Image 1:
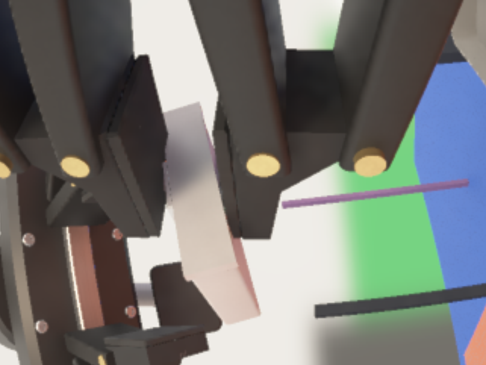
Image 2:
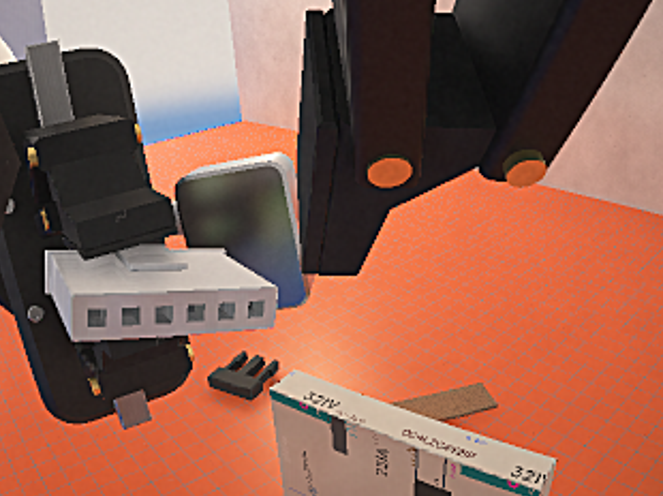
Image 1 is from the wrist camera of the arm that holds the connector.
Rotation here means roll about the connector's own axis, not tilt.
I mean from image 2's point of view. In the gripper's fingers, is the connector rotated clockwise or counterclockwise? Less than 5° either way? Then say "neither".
clockwise
